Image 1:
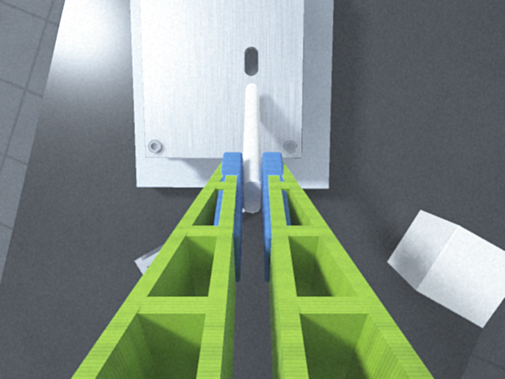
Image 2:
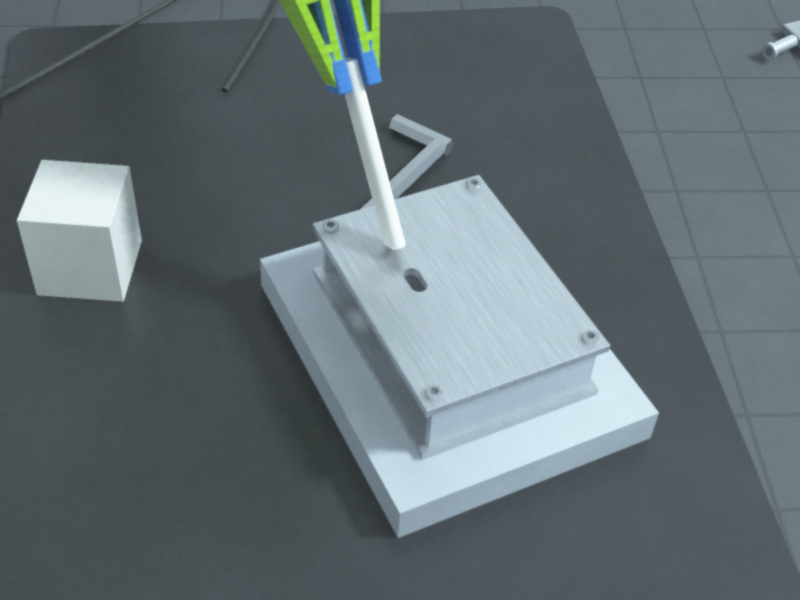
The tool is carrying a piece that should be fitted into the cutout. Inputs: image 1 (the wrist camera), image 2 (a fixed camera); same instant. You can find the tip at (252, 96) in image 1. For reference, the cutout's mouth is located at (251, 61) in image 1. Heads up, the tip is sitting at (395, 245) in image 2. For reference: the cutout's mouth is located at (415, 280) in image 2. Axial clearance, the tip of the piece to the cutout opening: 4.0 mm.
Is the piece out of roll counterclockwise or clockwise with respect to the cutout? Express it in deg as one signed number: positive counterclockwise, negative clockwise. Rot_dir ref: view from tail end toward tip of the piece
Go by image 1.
-1
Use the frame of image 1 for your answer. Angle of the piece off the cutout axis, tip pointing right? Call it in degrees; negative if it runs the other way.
-4
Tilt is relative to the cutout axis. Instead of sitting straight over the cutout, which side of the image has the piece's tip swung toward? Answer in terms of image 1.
Left
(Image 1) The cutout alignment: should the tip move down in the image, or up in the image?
up
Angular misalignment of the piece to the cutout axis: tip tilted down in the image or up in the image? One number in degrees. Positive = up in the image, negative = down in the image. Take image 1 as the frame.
31
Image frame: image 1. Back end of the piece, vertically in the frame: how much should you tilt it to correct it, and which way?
31°, up
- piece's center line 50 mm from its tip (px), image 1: (252, 154)
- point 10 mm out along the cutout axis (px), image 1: (249, 55)
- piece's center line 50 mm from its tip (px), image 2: (362, 120)
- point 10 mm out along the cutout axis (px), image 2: (416, 261)
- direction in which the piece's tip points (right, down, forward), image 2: [0.24, 0.91, 0.34]
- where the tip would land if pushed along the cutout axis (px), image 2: (394, 252)
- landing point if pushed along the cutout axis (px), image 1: (253, 97)
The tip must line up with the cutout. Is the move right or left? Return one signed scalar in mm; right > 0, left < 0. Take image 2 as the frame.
8.5
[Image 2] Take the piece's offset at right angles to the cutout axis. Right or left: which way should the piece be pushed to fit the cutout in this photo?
It should be pushed to the right.
